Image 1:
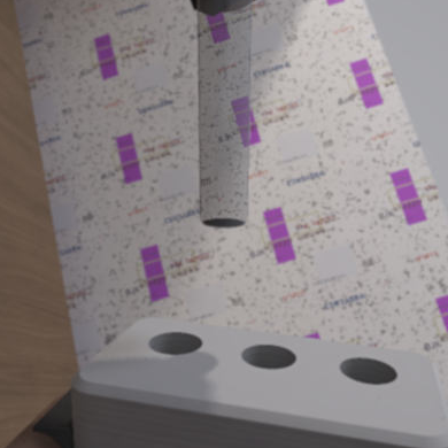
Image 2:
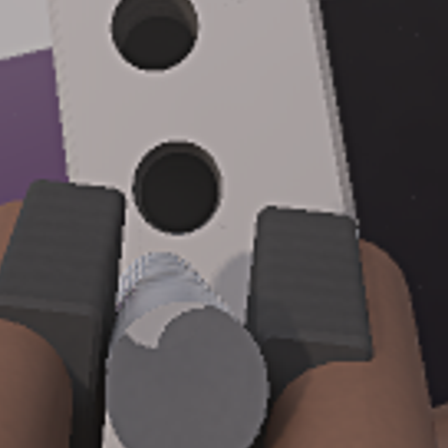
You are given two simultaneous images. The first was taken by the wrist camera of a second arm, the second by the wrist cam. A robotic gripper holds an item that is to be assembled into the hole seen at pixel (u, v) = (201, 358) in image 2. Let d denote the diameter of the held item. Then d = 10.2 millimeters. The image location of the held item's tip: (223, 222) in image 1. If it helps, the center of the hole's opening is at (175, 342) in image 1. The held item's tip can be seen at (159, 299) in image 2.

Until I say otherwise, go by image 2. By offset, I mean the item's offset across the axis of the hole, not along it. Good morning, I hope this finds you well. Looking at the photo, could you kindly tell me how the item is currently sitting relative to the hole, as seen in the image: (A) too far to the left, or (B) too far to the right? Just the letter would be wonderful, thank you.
A
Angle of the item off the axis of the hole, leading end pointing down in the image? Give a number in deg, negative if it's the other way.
-1
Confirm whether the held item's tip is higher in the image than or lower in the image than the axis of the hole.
Higher
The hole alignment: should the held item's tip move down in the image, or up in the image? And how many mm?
Down, 8.4 mm
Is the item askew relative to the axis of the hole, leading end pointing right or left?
Left
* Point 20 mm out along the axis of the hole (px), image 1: (176, 256)
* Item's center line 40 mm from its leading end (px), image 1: (224, 14)
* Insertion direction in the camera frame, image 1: [-0.06, 0.96, 0.28]
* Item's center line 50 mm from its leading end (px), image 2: (173, 344)
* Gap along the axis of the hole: 27.5 mm
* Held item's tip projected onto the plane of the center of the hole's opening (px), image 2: (164, 288)
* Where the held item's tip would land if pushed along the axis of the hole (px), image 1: (219, 341)
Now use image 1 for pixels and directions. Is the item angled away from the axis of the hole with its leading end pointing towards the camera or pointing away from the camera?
Away
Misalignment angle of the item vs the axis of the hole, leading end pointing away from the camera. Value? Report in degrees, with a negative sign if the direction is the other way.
2
